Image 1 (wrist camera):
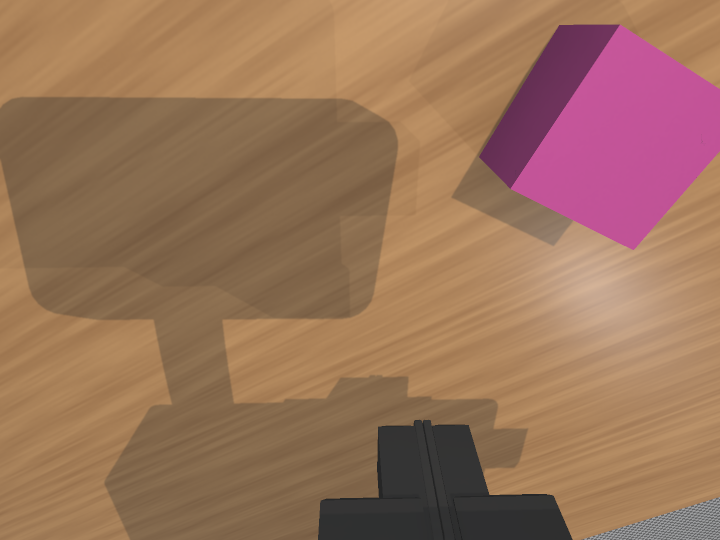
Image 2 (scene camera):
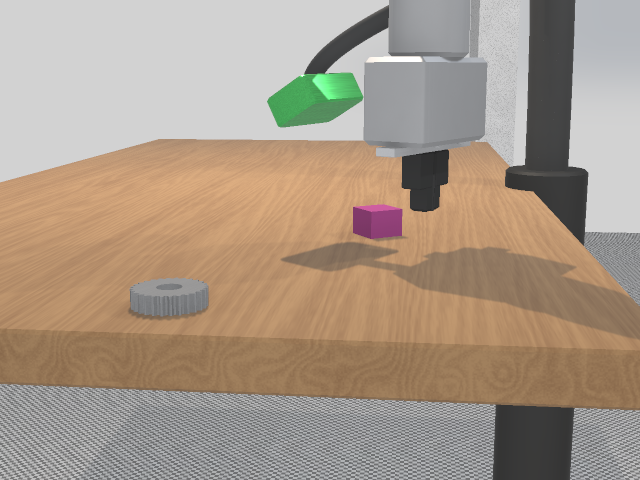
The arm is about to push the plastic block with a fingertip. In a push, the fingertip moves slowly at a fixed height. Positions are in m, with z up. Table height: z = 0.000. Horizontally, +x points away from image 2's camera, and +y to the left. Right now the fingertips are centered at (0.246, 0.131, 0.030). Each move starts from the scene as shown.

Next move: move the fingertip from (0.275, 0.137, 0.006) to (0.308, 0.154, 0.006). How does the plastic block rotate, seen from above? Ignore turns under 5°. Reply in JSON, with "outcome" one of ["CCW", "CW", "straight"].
{"outcome": "CCW"}

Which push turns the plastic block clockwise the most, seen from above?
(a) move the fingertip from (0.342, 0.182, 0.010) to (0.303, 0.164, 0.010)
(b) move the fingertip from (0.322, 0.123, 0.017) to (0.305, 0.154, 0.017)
(b)

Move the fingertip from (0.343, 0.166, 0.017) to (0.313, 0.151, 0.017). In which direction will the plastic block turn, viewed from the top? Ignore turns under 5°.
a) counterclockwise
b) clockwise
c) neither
b

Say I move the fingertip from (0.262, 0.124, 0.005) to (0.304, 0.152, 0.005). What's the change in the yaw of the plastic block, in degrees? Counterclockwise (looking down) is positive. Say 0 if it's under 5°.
26

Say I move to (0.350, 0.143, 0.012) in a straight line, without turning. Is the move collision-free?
No
